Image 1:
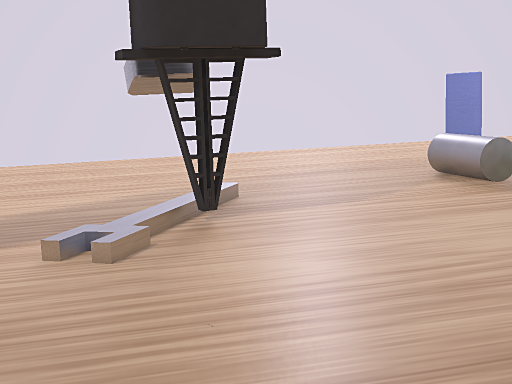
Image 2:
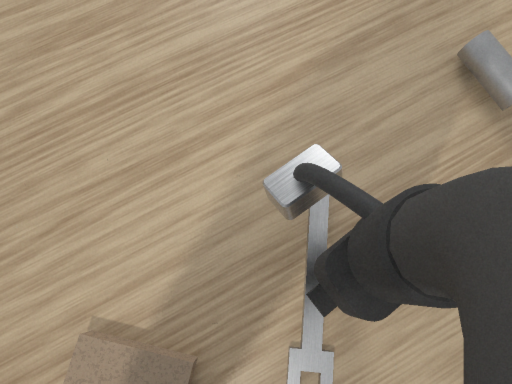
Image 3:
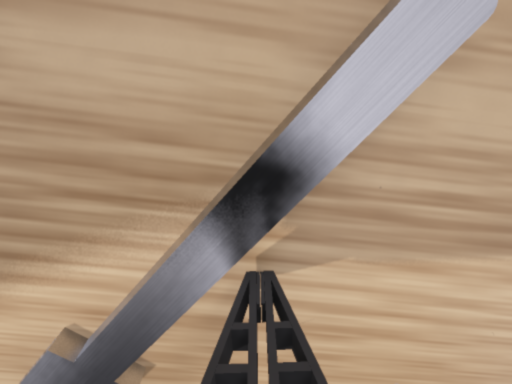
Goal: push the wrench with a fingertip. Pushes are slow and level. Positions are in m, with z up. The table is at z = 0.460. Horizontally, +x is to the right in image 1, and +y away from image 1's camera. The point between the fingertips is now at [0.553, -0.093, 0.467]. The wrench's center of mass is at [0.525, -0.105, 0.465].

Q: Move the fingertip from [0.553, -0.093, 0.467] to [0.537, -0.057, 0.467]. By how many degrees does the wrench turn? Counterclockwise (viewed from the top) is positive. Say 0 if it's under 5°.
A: 10
